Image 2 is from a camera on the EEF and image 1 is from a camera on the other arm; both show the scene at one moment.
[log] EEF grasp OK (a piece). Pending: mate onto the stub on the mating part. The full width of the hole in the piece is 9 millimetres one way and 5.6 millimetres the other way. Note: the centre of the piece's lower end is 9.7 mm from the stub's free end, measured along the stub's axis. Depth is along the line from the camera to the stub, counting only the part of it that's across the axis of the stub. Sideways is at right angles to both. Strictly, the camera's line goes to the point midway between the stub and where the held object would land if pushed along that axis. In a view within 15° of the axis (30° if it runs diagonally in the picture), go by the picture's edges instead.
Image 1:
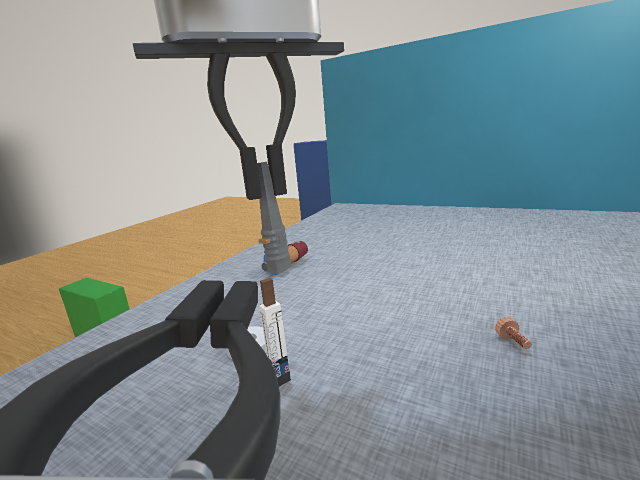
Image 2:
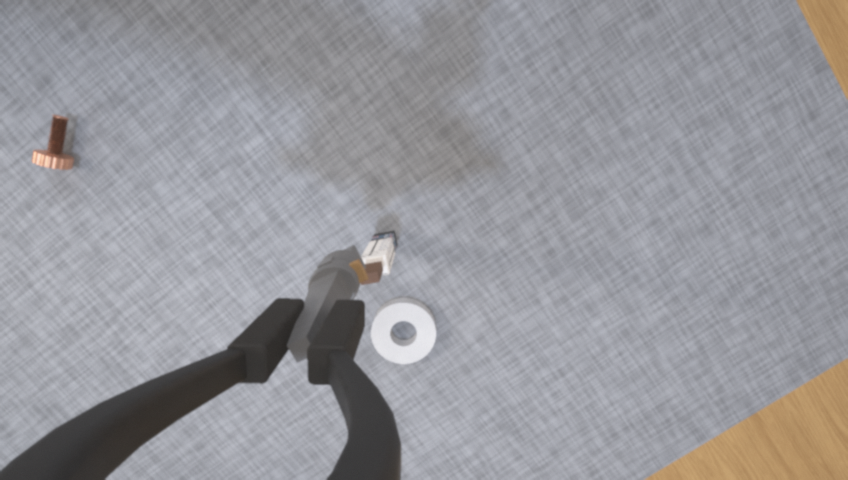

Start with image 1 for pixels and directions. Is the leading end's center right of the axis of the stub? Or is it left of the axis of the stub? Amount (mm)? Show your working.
Leading end at (279, 269), stub at (266, 280)
Gap along the axis ≈ 9.7 mm
Pushed straight on, it lands at (281, 281)
Its miss has a component of 14.8 px right
Scale that way ≈ 1.35 px/mm
Offset = 14.8 / 1.35 = 11.0 mm
Final answer: Right, 11.0 mm

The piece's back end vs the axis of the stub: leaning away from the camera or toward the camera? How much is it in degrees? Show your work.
If it were straight, the piece would be seen about 68° from end-on
It's seen about 70° from end-on
Its back end leans 70 - 68 = 2° away from the camera, so its leading end points toward the camera
Final answer: Away, 2 deg

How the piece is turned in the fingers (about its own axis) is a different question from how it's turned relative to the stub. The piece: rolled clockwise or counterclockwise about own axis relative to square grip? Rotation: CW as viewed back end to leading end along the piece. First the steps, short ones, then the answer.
Across its leading end, its midline runs from (272, 273) to (286, 266)
Square in the fingers, that would run from (270, 272) to (289, 267)
So it's rolled about 27° counterclockwise
Final answer: Counterclockwise

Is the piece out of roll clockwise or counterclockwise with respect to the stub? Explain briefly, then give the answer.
Across its leading end, its midline runs from (272, 273) to (286, 266)
Matched to the stub, that would run from (271, 272) to (288, 266)
So it's rolled about 15° counterclockwise
Final answer: Counterclockwise

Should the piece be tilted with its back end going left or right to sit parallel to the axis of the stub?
Right

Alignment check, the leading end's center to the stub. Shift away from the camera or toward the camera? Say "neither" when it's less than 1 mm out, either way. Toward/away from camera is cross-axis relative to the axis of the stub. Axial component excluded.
Away

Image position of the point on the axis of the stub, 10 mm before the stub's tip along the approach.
(264, 267)

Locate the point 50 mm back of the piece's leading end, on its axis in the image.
(268, 202)

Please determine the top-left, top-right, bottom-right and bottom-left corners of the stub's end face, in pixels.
(259, 280), (269, 277), (272, 279), (262, 282)

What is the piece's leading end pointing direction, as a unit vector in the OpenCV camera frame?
[0.14, 0.95, 0.27]

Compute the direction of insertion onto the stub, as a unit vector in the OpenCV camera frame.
[0.09, 0.95, 0.30]

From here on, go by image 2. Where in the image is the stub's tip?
(369, 278)

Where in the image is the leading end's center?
(345, 262)

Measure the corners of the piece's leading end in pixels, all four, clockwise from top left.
(323, 258), (354, 244), (366, 267), (336, 281)

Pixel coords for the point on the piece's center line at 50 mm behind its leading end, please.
(322, 308)

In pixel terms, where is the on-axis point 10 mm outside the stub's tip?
(366, 285)

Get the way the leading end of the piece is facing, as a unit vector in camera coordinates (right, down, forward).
[-0.03, -0.23, 0.97]

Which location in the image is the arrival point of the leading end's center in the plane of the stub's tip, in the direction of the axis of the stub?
(349, 257)
